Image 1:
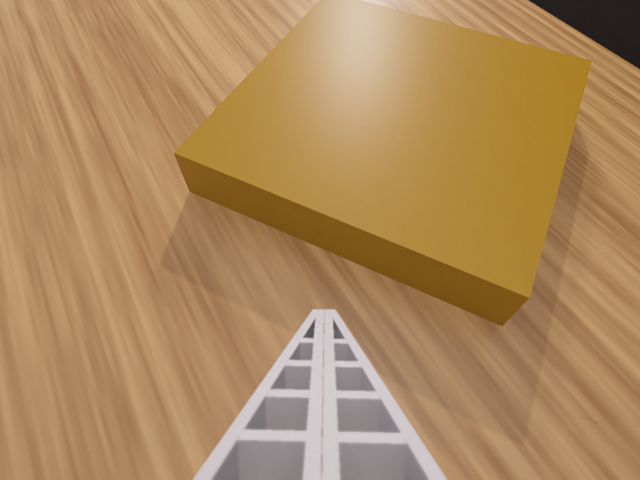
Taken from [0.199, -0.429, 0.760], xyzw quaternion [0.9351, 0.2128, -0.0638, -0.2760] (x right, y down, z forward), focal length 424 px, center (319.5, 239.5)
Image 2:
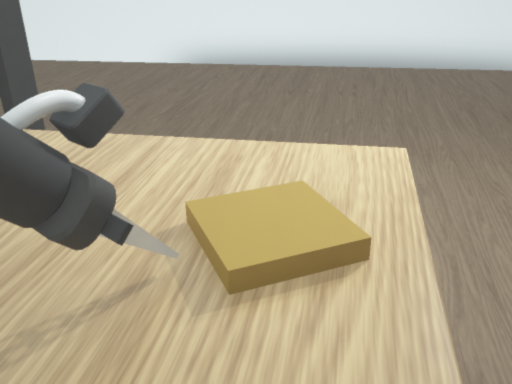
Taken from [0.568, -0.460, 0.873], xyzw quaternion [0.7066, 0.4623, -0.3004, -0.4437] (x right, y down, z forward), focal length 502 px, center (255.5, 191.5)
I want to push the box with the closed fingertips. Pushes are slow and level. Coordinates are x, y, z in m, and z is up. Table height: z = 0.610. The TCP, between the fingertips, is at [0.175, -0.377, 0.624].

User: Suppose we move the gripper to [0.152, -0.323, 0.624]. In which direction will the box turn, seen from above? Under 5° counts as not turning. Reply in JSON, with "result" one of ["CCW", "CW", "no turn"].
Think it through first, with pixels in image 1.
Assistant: The push goes from [324, 316] to [328, 183].
In image 1, it goes mostly up.
The center of mass is at [396, 124]. Projected to the push's height, it's at [397, 120].
The push's line passes left of the center of mass.
Pushing up, left of the center of mass, turns it clockwise.
Answer: {"result": "CW"}

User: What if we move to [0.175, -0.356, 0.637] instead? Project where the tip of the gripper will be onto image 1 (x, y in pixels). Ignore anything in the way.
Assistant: [351, 248]
